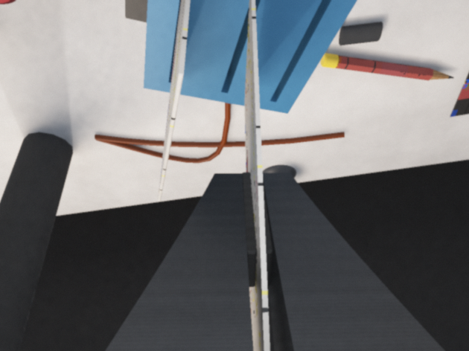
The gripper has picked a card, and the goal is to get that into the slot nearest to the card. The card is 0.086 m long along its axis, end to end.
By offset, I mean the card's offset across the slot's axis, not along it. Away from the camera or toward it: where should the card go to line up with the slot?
Away from it
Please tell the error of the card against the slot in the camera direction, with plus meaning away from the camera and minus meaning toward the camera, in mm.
-1.4 mm
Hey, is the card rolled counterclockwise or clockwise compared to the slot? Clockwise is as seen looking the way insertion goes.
Counterclockwise
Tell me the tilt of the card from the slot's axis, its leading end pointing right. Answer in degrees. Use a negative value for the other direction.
0.6
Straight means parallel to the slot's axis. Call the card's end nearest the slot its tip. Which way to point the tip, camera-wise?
Away from the camera.
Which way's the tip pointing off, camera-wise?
Toward the camera.
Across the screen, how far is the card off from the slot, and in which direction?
1.2 mm to the right
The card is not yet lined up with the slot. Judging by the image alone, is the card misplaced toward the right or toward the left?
Toward the right
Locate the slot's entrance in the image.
(243, 35)
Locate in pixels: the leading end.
(248, 53)
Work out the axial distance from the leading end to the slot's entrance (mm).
10.8 mm
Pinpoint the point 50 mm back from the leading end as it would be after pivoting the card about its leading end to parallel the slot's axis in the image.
(254, 194)
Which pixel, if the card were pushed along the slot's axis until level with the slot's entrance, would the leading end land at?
(247, 31)
